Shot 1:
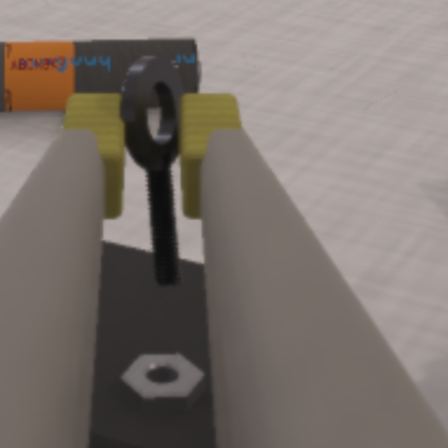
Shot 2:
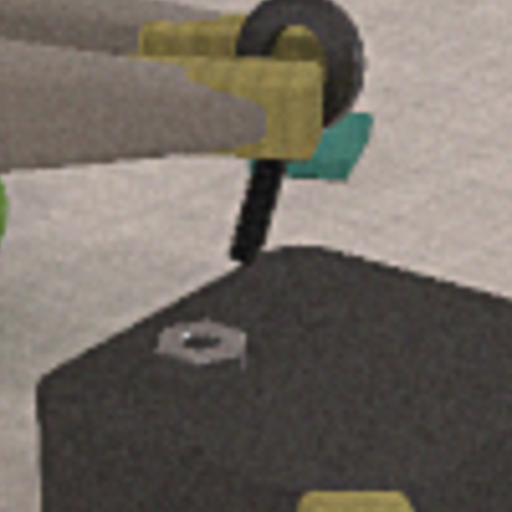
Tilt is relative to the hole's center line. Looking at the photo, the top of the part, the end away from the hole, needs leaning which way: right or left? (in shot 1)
right

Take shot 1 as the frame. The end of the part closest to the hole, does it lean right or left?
It leans right.

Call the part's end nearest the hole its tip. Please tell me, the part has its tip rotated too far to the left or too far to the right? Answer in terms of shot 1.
Too far to the right.

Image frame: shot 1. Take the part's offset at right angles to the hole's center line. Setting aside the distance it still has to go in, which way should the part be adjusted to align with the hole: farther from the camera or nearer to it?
Nearer

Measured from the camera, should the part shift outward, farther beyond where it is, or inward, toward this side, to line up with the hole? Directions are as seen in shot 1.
Inward

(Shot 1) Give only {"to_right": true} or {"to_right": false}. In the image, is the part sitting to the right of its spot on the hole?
{"to_right": true}

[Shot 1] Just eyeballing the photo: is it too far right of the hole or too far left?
It's too far right.

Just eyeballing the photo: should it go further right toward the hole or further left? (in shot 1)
It should go further left.

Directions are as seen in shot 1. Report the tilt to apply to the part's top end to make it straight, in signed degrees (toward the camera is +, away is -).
+15°

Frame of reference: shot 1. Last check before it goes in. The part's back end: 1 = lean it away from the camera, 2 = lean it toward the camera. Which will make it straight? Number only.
2

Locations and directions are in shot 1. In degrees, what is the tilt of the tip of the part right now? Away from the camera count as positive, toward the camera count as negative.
-15°
